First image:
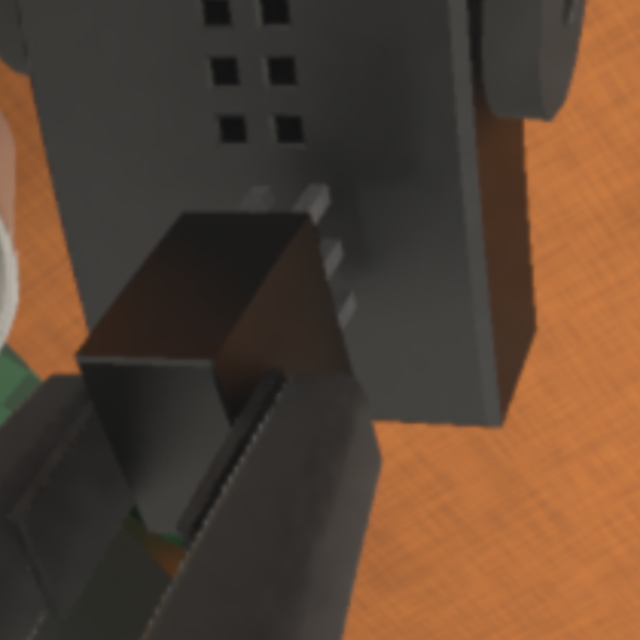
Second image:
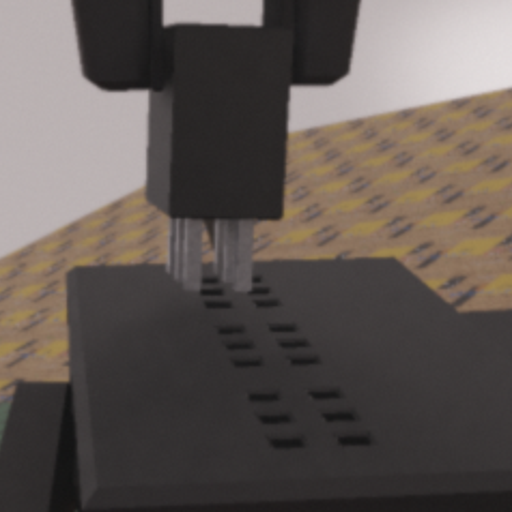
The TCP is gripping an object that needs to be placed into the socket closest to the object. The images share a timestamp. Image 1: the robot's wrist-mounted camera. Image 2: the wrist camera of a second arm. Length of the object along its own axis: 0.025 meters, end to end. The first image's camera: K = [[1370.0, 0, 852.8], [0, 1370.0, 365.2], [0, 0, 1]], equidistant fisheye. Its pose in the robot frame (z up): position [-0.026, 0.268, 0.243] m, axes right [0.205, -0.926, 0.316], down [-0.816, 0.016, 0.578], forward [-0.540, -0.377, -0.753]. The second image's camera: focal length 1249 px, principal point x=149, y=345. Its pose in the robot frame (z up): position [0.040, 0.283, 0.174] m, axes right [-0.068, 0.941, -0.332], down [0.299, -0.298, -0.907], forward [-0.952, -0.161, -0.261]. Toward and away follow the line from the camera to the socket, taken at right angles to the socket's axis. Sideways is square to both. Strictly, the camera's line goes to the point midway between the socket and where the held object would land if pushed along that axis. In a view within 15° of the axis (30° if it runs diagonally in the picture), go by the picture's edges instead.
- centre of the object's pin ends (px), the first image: x=305, y=246
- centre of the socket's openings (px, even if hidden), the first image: x=283, y=282
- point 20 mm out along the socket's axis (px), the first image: x=194, y=419
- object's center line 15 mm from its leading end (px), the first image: x=233, y=360
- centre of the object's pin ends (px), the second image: x=207, y=281
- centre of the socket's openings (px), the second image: x=236, y=291
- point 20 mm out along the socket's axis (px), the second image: x=238, y=103
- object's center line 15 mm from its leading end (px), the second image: x=213, y=134
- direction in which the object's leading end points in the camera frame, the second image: [-0.03, 0.98, 0.21]
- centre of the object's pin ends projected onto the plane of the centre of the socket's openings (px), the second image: x=207, y=304
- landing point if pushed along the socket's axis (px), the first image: x=315, y=232

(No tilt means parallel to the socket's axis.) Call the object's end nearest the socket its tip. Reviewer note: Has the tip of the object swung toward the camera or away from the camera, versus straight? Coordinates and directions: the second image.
The tip has swung 5.2° toward the camera.

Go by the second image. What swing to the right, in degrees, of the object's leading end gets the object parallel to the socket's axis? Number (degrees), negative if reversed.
2.2

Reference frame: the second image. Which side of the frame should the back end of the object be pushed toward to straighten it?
Left

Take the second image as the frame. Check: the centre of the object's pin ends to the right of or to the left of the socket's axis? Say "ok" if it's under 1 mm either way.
left

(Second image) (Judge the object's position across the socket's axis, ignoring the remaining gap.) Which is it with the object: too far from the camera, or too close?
Too close to the camera, 5.4 mm.

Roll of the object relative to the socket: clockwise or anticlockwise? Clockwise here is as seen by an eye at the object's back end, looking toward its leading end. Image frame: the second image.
anticlockwise

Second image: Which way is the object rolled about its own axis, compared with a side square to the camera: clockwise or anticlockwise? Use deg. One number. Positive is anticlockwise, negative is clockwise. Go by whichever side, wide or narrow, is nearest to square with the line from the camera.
11.0

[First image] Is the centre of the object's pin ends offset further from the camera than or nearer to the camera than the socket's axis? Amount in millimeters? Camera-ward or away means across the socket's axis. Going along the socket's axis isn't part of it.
nearer, 6.2 mm

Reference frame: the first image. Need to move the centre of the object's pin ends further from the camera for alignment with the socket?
yes
